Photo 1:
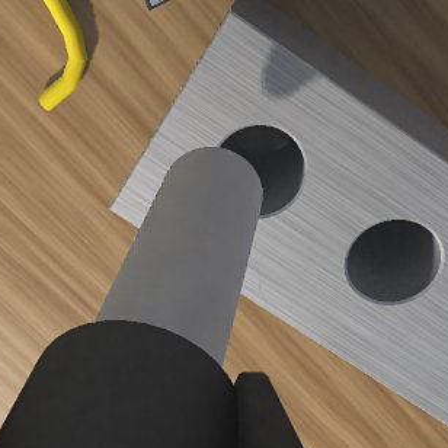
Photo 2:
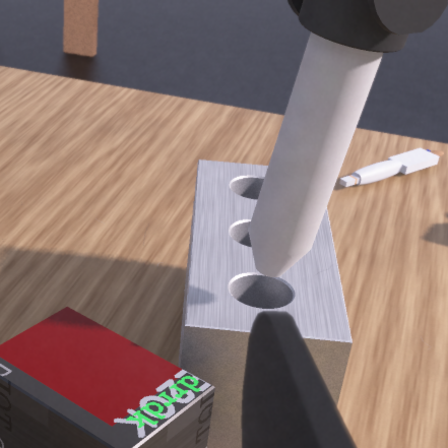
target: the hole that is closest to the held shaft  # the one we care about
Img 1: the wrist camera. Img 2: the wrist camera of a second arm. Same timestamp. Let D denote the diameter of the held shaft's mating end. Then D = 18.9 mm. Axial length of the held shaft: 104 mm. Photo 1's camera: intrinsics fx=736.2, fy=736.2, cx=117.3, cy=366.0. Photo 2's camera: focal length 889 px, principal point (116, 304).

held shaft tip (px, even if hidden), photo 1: (220, 170)
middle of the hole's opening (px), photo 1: (257, 172)
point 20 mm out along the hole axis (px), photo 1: (254, 203)
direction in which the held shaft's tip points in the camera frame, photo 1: [0.26, -0.62, 0.74]
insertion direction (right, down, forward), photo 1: [0.19, -0.52, 0.83]
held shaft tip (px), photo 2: (268, 269)
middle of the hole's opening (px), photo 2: (261, 290)
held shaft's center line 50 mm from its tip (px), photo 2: (322, 112)
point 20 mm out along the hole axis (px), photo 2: (270, 234)
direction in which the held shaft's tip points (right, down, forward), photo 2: [-0.19, 0.81, 0.55]
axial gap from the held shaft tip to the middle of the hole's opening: 12.4 mm
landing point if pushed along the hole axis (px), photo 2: (263, 304)
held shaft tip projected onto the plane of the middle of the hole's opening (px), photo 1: (225, 152)
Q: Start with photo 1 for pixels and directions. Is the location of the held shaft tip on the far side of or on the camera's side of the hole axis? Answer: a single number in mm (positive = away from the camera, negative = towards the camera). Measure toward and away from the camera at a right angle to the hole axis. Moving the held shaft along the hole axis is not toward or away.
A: -3.2
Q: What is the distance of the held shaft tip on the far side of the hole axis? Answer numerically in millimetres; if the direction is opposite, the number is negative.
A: -3.2
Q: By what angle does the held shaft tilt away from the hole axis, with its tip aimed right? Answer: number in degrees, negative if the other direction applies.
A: +3
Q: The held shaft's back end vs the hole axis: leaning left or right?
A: left
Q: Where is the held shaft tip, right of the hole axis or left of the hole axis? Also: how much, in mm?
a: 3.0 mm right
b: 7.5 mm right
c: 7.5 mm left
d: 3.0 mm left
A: c
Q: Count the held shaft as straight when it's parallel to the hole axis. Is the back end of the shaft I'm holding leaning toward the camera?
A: No.
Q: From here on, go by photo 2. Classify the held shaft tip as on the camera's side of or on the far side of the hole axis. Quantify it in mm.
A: camera's side, 8.1 mm
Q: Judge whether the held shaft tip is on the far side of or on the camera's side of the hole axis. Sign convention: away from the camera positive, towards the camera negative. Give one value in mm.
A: -8.1
